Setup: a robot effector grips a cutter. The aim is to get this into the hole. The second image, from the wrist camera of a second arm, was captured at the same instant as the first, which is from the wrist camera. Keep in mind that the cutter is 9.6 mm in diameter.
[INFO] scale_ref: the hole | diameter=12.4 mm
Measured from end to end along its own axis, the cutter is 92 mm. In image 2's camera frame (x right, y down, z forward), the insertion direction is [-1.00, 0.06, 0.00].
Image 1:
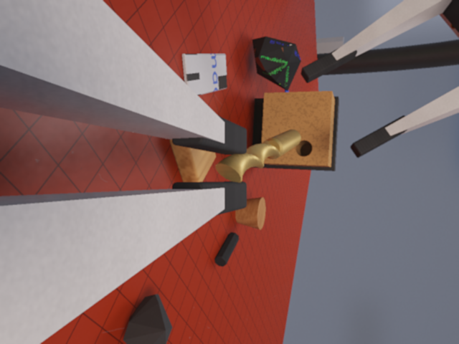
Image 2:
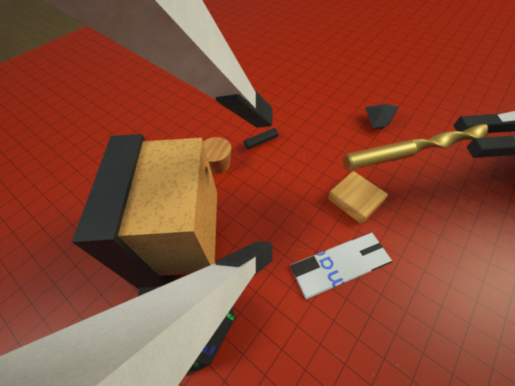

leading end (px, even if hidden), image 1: [292, 137]
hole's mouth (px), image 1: [303, 148]
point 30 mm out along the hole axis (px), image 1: [297, 144]
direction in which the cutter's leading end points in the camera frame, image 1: [0.39, -0.23, 0.89]
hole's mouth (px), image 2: [207, 177]
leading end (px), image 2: [346, 162]
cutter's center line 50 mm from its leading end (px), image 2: [424, 145]
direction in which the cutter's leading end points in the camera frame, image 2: [-0.96, 0.22, -0.17]
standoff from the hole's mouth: 77.1 mm
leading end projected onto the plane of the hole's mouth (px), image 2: [205, 171]
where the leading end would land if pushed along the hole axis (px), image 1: [309, 149]
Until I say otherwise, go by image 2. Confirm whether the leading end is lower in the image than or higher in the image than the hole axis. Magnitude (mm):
higher, 3.1 mm
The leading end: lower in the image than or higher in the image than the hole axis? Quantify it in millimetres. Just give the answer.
higher, 3.1 mm
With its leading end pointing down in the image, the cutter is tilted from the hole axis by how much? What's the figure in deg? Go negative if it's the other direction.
+8
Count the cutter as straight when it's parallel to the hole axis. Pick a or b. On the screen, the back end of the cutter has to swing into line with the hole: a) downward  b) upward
a
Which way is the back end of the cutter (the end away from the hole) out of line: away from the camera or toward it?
Away from the camera
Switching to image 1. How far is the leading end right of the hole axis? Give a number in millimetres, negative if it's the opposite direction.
+4.3
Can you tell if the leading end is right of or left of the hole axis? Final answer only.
right
